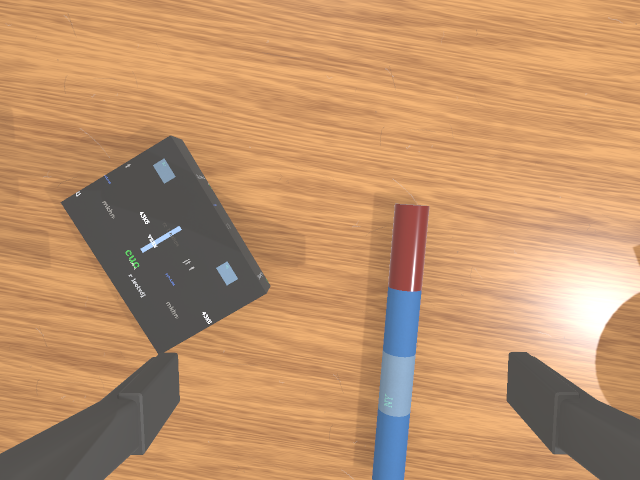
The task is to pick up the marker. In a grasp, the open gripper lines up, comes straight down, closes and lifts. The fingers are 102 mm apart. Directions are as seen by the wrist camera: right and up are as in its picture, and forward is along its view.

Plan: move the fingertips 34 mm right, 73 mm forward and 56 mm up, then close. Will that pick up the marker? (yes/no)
yes

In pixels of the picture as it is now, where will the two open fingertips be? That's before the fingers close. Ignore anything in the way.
(298, 213) and (512, 212)

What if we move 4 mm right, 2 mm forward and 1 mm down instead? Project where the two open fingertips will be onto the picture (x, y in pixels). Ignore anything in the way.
(193, 379) and (516, 378)

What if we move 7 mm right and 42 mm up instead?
(201, 243) and (528, 242)

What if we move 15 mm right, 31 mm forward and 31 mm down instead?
(243, 434) and (511, 434)

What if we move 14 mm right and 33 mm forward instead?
(242, 350) and (506, 350)

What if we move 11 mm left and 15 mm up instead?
(143, 329) and (470, 328)
